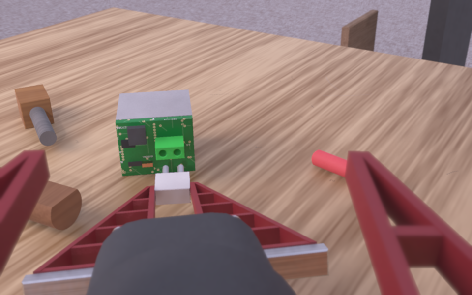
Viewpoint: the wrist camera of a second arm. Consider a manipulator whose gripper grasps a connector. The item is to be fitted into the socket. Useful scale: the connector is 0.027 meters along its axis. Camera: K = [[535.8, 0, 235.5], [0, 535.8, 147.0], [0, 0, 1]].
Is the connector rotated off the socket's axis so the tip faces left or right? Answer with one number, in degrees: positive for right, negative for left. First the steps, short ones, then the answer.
Tip at [173, 167]
20 mm back along its center line: [172, 188]
If it were straight, that would be at [174, 187]
The difference has a component of 1.5 px left
At about 2.01 px/mm, that's 1.5 / 2.01 = 0.7 mm
Its tail end leans asin(0.7 / 20) = 2° that way, so its tip points right
Final answer: 2
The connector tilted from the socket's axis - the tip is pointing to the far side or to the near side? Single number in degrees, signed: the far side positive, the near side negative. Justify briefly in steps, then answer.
If it were straight, the connector would be seen about 30° from end-on
It's seen about 32° from end-on
Its tail end leans 32 - 30 = 2° to the far side, so its tip points to the near side
Final answer: -2
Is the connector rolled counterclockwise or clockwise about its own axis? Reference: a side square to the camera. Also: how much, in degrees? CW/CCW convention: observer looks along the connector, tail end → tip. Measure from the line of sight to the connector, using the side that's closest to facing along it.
4 degrees counterclockwise
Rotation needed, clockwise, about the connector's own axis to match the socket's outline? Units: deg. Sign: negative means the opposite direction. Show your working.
Across its tip, its midline runs from [162, 167] to [183, 166]
Matched to the socket, that would run from [162, 167] to [183, 166]
So it's rolled about 0°
Final answer: 0
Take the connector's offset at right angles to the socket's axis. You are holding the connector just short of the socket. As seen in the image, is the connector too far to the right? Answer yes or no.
Yes
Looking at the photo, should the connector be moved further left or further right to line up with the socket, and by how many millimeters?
Further left, 1.3 mm
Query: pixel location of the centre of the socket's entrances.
[170, 153]
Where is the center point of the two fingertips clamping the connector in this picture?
[172, 189]
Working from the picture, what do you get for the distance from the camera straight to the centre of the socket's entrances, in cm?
30.1 cm
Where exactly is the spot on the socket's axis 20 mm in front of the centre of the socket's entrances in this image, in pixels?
[171, 171]
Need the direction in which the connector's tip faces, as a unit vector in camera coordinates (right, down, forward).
[-0.09, -0.49, 0.86]
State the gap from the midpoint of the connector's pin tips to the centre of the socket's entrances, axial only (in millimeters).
16.0
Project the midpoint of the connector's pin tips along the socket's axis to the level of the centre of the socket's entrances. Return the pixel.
[172, 153]
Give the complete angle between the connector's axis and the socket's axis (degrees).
3
